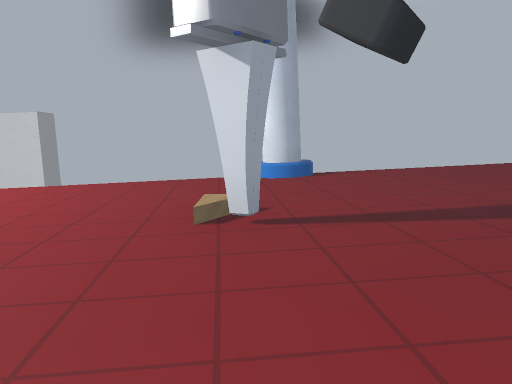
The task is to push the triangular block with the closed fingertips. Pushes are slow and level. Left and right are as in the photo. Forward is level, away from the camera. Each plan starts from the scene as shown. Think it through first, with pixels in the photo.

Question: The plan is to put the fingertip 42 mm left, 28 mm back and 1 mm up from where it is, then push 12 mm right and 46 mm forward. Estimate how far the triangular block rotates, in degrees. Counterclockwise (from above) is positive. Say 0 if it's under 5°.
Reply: Center of mass: (216, 205)
Path: (176, 223) to (204, 210)
The line of the push goes through the center of mass.
That leaves almost no lever to turn it.
Answer: 0

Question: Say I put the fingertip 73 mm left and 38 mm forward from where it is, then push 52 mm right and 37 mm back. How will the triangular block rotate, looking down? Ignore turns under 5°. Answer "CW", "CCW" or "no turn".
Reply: Center of mass: (216, 205)
Path: (152, 209) to (214, 215)
Looking along the push, its line passes 33 mm right of the center of mass.
Pushing on the right turns it counterclockwise.
Answer: CCW

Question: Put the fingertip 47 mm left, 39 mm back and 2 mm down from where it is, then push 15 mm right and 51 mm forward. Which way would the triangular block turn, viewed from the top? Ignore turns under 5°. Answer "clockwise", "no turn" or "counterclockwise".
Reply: Center of mass: (216, 205)
Path: (165, 232) to (200, 215)
The line of the push goes through the center of mass.
That leaves almost no lever to turn it.
Answer: no turn

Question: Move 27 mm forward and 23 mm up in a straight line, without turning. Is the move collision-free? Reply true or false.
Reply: Path of the gripper's tip: (244, 214) to (244, 177)
Height above the table: 6 mm to 29 mm
Nothing is in the way.
Answer: true
